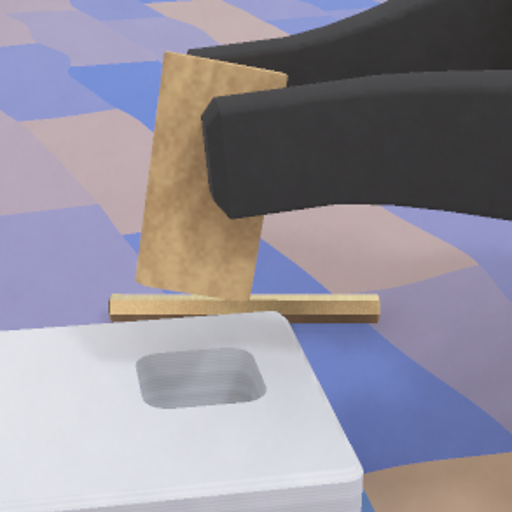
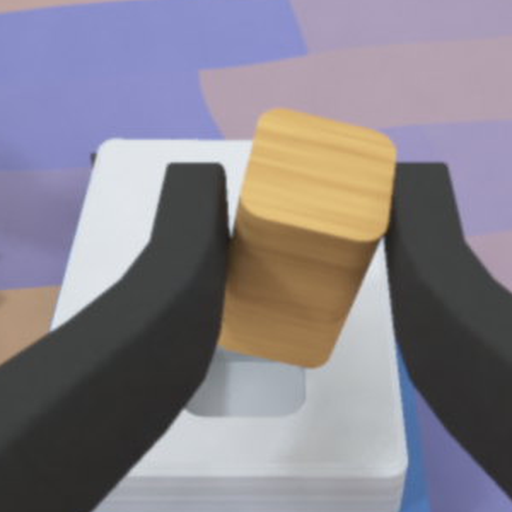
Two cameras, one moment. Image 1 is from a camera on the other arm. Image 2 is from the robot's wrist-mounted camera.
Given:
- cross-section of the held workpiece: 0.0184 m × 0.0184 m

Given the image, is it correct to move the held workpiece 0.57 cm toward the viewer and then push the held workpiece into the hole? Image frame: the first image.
No. Tilt the held workpiece's top 10.4° to the left and 10.5° toward the viewer, pivoting on its tip. Turn it 8.4° anticlockwise, as seen from its top. Then make that move, and slide it straight in.
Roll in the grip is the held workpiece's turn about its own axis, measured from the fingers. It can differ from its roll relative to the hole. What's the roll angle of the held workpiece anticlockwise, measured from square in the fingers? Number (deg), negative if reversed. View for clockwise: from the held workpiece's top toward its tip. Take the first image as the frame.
-8.8
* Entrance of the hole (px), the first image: (199, 376)
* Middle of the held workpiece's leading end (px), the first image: (192, 282)
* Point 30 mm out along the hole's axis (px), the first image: (194, 198)
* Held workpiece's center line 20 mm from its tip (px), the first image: (211, 155)
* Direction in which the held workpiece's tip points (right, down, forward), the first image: [-0.17, 0.90, 0.39]
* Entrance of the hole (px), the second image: (244, 366)
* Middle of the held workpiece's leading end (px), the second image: (278, 307)
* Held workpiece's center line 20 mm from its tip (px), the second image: (301, 233)
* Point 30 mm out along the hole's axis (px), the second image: (239, 232)
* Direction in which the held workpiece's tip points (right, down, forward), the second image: [-0.18, 0.59, 0.79]
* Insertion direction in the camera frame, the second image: [-0.03, 0.75, 0.67]
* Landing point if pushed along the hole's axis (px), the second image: (278, 366)
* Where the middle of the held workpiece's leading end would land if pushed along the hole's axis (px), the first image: (195, 361)
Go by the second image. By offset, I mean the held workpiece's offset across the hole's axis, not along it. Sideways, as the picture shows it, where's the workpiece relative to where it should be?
Too far right
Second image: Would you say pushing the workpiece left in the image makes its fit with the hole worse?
No
